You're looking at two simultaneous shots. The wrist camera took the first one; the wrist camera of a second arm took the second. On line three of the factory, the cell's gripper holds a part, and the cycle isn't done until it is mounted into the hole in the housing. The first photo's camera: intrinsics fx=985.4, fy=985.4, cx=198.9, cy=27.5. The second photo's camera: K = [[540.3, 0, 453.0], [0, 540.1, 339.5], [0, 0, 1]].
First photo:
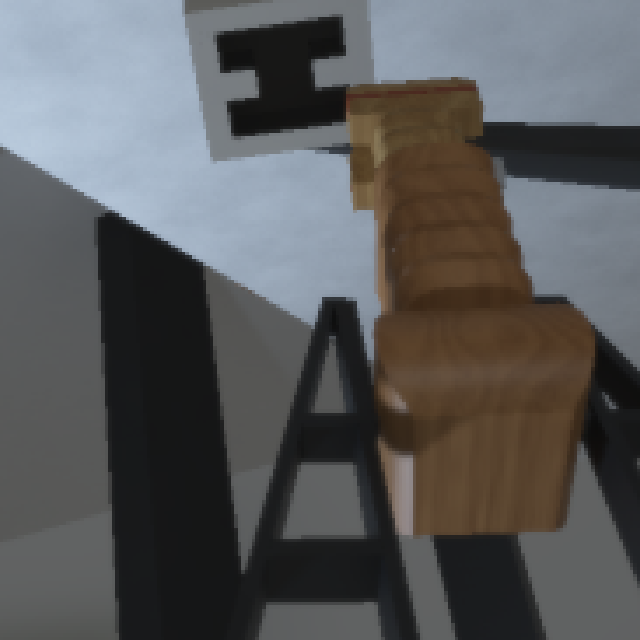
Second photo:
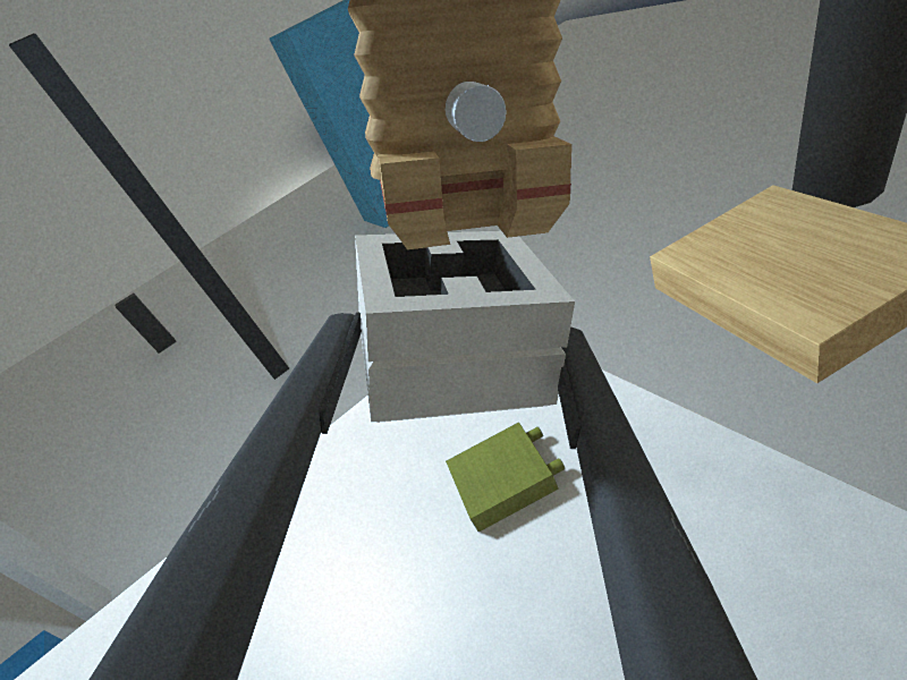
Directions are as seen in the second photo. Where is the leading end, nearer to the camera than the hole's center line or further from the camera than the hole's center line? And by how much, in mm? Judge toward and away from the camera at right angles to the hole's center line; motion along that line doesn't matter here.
21.4 mm nearer
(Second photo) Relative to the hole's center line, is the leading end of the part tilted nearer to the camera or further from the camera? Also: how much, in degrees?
1.7 degrees nearer
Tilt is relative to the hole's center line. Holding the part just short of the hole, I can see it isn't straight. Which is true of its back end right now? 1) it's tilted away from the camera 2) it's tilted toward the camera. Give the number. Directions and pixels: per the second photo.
1
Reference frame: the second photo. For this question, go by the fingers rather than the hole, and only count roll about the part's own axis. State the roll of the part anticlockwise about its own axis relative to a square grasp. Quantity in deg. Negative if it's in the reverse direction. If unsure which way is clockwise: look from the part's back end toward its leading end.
6.3
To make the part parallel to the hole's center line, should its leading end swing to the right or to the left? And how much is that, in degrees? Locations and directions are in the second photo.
6.5 degrees left
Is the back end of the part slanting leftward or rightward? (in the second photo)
It slants leftward.
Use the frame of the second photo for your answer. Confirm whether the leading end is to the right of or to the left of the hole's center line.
right
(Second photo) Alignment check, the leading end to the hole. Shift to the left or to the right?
left
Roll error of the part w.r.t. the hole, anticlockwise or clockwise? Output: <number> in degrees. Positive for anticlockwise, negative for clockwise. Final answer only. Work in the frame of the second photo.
-2.5
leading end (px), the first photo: (406, 120)
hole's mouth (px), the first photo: (285, 78)
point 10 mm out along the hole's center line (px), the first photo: (290, 105)
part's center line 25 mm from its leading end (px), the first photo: (428, 215)
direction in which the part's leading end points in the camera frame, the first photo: [0.03, -0.56, 0.83]
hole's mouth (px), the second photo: (453, 264)
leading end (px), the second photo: (466, 221)
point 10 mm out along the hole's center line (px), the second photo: (455, 214)
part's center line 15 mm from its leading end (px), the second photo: (459, 110)
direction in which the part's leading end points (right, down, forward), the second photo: [0.07, 0.87, 0.49]
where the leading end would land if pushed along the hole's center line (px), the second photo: (460, 317)
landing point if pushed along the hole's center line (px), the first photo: (391, 77)
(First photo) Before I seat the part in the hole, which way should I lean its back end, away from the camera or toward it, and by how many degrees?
Toward the camera, by 5.5 degrees.
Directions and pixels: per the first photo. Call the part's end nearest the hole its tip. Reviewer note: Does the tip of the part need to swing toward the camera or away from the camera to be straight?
The tip needs to swing 5.5° away from the camera.
